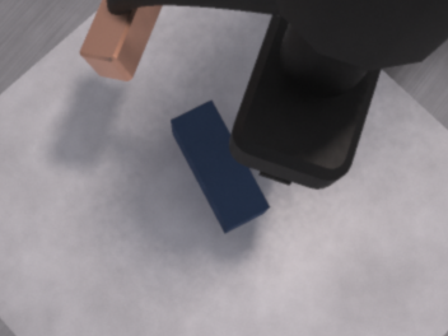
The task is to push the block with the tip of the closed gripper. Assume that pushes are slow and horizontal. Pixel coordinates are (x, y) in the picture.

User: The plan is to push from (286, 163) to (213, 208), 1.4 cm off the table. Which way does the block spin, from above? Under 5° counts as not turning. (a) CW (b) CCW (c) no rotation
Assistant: a
